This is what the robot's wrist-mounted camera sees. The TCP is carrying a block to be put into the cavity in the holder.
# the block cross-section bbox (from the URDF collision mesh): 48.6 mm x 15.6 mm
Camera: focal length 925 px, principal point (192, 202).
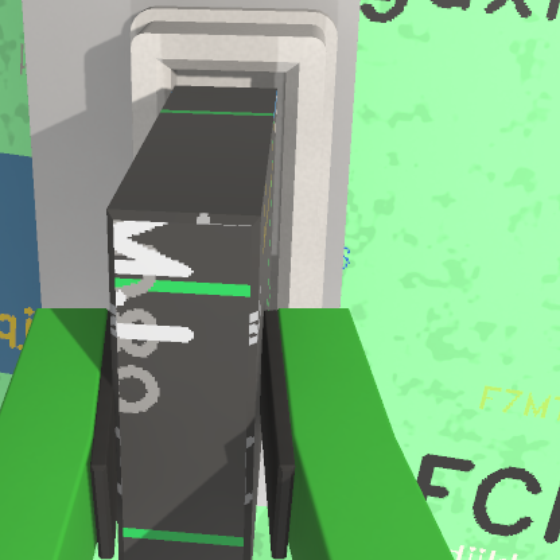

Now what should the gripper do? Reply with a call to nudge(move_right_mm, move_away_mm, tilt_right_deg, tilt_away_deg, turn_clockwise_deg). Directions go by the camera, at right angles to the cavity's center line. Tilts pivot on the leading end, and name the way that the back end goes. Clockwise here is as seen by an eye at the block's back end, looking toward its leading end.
nudge(-0.1, -0.3, 0, 0, 0)
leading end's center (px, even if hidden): (224, 232)
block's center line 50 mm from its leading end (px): (186, 405)
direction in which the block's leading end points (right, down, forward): [0.12, -0.36, 0.93]
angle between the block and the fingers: 15°
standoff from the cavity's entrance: 1 mm
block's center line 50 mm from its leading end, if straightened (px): (186, 405)
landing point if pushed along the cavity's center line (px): (224, 228)
